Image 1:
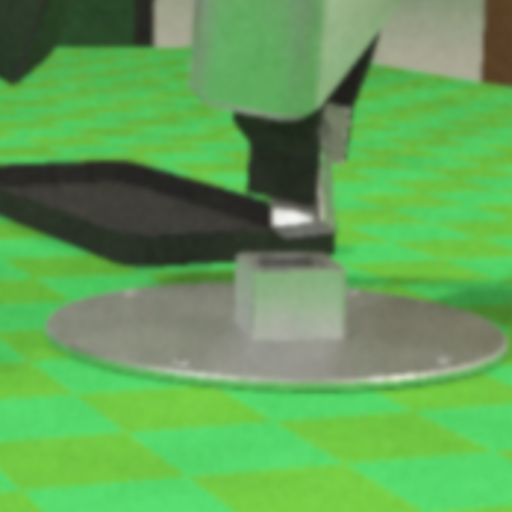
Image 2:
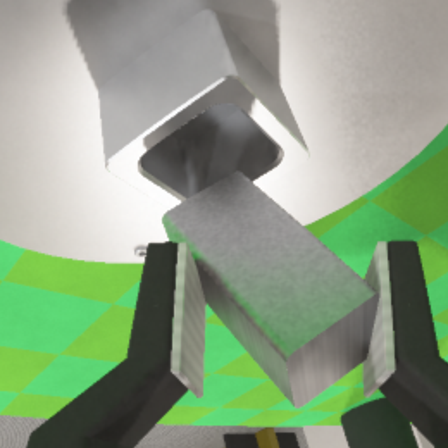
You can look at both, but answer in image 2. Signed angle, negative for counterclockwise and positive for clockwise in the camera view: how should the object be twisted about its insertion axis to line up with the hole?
-29°

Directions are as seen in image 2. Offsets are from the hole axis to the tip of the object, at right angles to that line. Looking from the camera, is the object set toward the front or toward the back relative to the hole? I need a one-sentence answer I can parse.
It is set toward the back.

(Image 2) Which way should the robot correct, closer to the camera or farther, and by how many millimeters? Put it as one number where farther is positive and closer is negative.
-5 mm

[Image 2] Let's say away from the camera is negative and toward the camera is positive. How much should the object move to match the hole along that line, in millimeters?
+5 mm

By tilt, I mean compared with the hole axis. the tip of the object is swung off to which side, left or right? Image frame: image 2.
left

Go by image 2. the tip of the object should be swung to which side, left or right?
right

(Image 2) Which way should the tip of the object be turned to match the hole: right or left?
Right

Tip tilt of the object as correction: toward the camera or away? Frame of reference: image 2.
As correction, the tip should be tilted 10° toward the camera.

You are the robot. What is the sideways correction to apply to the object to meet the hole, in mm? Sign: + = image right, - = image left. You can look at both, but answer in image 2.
+3 mm
